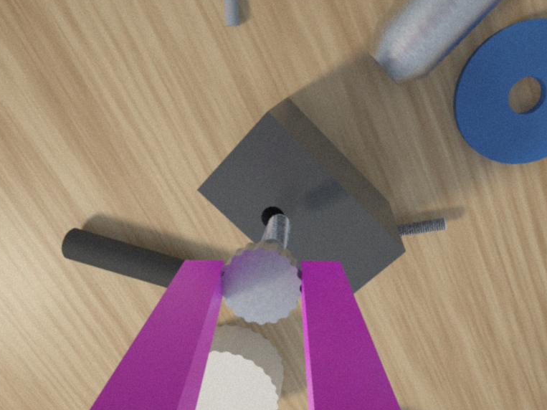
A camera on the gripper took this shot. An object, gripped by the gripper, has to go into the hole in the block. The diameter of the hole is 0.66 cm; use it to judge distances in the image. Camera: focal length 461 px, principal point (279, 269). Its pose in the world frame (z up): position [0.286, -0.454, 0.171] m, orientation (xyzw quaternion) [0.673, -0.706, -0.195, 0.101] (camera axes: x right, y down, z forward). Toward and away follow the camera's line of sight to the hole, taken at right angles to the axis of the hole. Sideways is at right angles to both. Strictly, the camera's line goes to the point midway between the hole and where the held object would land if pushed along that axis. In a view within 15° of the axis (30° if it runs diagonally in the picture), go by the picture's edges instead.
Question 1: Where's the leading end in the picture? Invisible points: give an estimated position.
(279, 225)
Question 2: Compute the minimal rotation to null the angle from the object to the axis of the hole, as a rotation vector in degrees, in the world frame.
[-3, -4, 0]
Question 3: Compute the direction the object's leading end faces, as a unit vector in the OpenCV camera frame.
[0.08, -0.34, 0.94]
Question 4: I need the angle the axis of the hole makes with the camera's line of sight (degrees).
20°
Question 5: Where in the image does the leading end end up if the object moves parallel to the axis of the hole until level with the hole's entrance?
(282, 216)
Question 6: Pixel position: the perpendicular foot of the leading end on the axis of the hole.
(269, 226)
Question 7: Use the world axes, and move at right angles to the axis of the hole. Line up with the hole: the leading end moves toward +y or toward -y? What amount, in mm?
+y, 2.7 mm
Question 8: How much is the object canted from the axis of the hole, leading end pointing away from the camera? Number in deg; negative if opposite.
5
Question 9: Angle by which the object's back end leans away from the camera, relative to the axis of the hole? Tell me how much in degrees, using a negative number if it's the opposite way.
-5
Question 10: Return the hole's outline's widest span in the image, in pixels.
24 px
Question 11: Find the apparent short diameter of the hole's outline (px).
22 px
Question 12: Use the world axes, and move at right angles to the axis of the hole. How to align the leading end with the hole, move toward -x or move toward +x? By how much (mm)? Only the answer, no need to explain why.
-x, 0.2 mm
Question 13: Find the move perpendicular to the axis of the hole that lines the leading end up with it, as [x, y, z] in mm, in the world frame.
[-0.2, 2.7, 0.0]
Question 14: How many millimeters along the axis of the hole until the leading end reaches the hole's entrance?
7.1 mm
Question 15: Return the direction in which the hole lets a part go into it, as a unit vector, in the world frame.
[0.00, 0.00, -1.00]
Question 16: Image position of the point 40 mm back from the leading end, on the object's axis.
(262, 279)
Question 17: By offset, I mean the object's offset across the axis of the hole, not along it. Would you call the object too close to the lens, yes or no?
Yes
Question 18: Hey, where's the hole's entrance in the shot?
(273, 217)
